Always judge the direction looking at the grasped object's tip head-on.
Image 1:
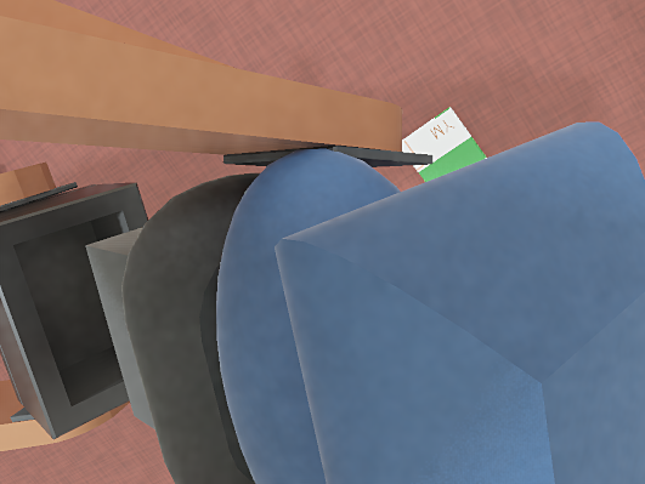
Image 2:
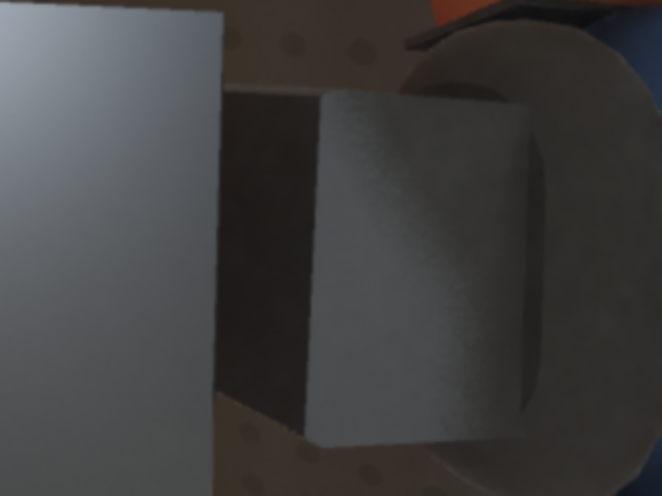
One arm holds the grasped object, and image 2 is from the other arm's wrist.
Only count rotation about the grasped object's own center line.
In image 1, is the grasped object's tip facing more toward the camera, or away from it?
away

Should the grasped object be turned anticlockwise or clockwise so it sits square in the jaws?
anticlockwise
